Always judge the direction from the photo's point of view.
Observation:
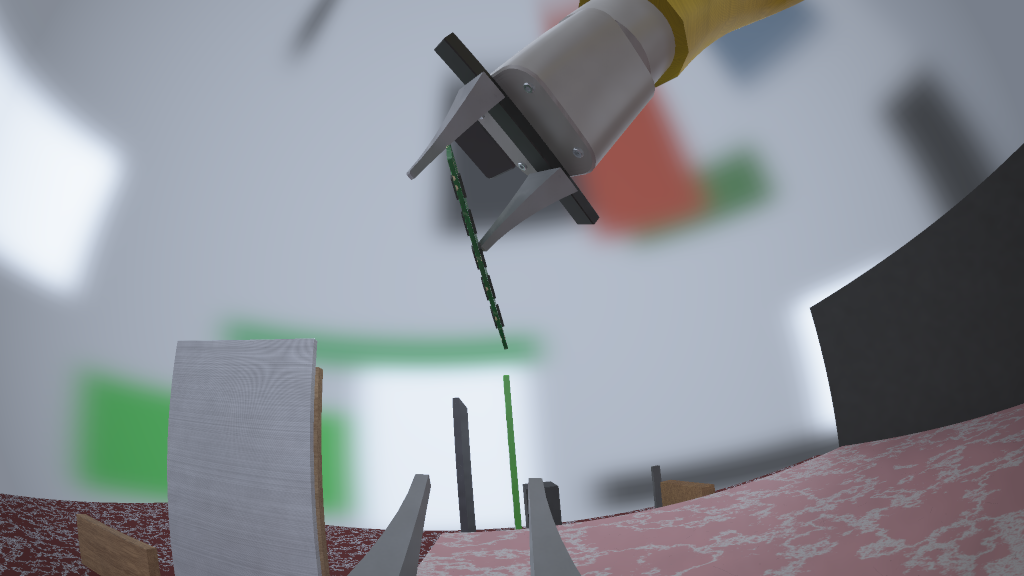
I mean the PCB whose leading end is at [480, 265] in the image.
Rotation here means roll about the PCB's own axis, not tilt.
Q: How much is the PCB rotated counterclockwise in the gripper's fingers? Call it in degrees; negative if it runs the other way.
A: -25
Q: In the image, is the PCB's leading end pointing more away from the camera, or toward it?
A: toward
